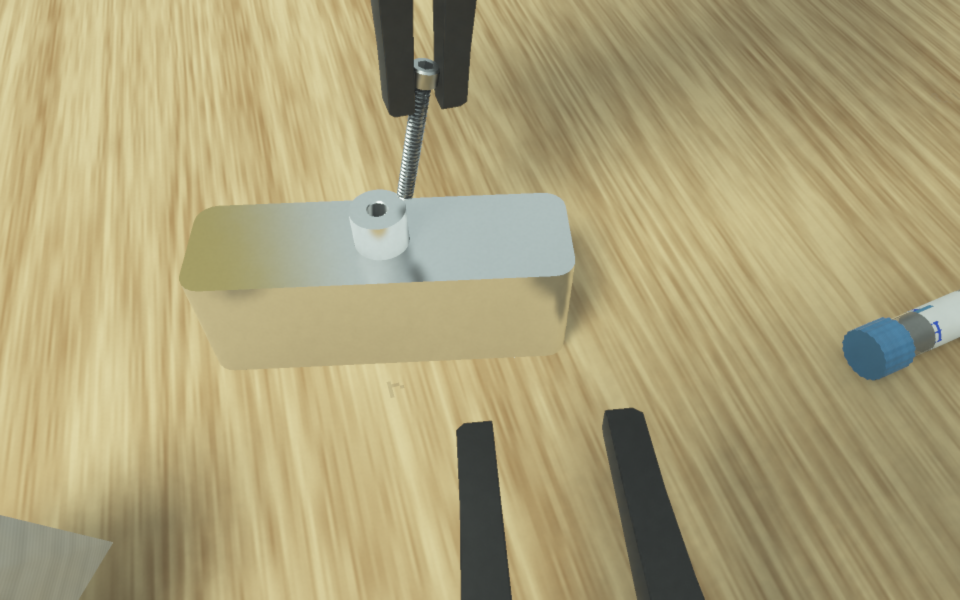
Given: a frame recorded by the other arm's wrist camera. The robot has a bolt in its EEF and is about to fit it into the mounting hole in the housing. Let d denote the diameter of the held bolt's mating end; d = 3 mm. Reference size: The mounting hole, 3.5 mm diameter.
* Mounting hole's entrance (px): (377, 209)
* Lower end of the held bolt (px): (404, 195)
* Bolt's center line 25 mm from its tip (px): (425, 66)
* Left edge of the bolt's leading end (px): (396, 195)
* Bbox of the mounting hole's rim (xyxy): [367, 202, 387, 216]
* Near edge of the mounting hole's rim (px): (378, 216)
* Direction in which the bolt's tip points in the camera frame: [-0.20, 0.67, 0.71]
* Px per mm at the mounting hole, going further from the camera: 3.9
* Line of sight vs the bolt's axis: 51.2°
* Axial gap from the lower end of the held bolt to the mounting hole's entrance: 1.7 mm
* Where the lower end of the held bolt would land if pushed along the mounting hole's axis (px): (405, 203)
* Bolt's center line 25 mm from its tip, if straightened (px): (390, 70)
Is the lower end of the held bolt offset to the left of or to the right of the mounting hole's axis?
Right
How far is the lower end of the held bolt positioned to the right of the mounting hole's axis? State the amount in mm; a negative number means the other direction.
5.1
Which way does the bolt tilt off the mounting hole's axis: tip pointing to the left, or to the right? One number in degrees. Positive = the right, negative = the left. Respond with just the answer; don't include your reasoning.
-12.2
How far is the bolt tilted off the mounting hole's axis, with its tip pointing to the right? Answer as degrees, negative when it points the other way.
-12.2
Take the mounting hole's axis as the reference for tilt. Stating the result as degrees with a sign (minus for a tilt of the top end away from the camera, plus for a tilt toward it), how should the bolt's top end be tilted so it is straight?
+2.2°
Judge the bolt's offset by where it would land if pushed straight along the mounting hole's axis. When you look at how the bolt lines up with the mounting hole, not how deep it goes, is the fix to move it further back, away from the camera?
No
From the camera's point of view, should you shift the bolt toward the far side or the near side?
The near side
